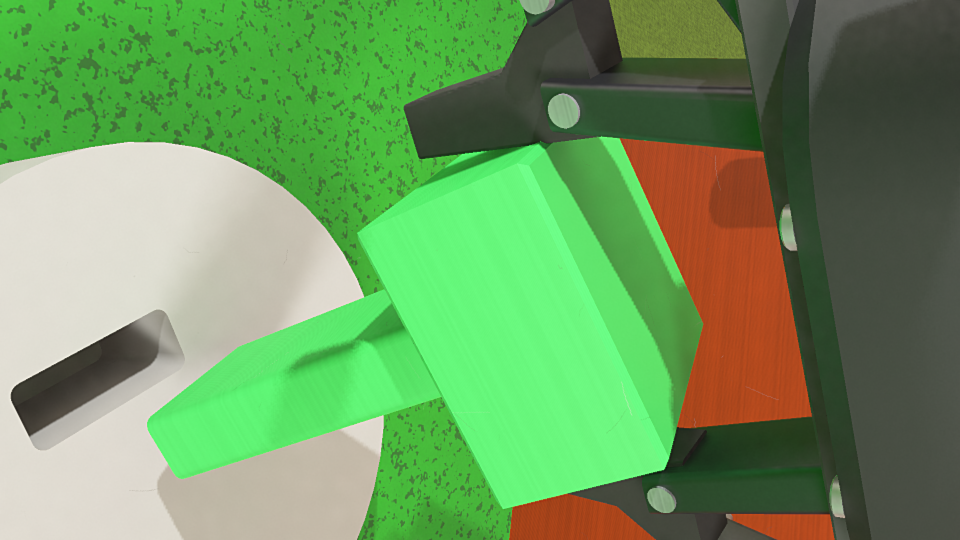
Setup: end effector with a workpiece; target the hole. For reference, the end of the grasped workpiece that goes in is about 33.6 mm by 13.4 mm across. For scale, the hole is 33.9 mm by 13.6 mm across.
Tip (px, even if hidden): (210, 409)
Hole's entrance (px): (104, 376)
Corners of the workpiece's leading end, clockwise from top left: (145, 426), (239, 350), (265, 395), (176, 476)
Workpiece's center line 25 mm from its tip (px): (305, 375)
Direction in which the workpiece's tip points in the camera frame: [-0.84, 0.32, 0.44]
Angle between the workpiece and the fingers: 21 deg
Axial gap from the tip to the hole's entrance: 10.0 mm
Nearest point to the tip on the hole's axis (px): (131, 379)
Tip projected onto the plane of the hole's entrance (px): (181, 405)
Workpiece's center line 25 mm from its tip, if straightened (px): (290, 421)
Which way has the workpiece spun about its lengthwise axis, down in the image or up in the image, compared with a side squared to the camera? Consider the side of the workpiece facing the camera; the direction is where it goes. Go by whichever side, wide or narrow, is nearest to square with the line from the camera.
Down
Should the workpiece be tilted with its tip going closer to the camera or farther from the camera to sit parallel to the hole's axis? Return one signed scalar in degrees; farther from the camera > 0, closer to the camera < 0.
+8
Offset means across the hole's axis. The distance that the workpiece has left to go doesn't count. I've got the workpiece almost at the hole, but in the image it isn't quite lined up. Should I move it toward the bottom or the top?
top
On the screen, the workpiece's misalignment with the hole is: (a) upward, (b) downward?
(b) downward
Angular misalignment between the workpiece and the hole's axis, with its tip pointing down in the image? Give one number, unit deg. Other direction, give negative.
+20
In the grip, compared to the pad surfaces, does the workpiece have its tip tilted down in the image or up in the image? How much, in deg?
12 deg down
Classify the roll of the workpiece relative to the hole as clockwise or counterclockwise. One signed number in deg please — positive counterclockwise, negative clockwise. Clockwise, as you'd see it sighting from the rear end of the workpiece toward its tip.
0
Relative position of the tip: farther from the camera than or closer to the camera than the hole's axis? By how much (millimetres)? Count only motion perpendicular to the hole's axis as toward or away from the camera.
18.0 mm farther
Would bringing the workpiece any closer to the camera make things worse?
No
